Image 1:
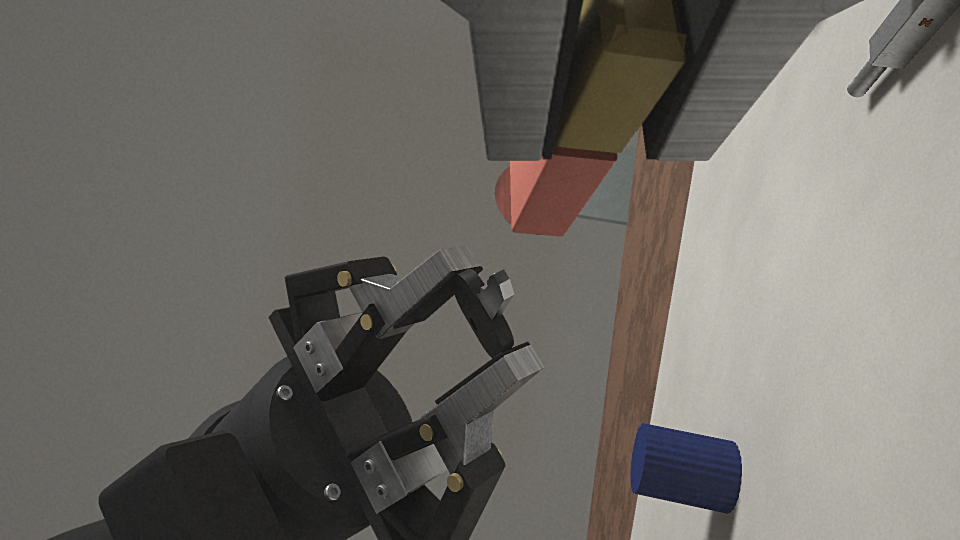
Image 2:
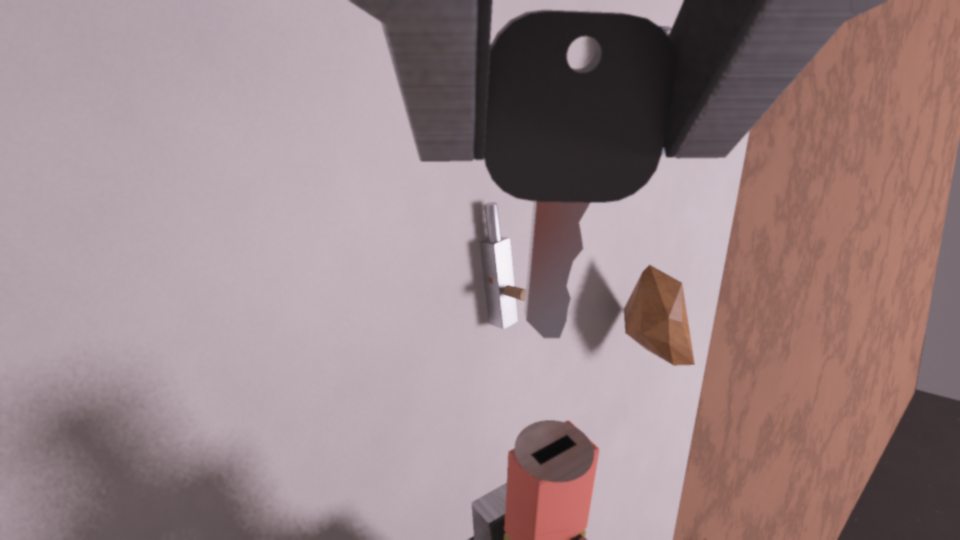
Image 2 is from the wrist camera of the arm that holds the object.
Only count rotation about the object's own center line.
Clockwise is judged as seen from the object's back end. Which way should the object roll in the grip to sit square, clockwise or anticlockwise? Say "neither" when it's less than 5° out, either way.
neither
